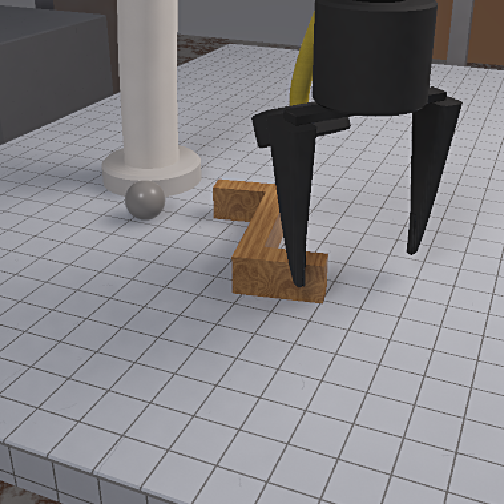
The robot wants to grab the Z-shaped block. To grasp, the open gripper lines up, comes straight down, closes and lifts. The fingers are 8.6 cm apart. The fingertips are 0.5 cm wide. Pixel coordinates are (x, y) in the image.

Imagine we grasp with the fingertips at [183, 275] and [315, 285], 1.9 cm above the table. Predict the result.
The fingers miss it, and close on air.
